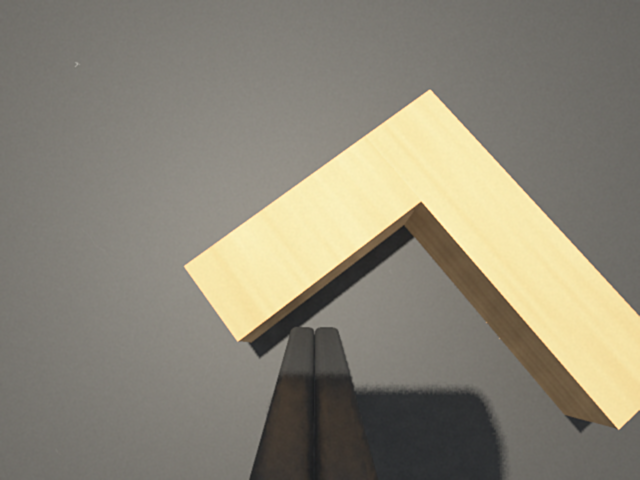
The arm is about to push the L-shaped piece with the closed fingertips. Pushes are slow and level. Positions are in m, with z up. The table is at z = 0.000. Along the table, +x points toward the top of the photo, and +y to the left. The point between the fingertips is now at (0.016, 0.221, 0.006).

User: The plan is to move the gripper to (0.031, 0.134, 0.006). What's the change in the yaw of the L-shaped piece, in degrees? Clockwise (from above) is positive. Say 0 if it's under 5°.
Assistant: -28

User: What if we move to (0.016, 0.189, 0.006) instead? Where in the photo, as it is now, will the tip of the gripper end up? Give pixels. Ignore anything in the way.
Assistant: (422, 335)
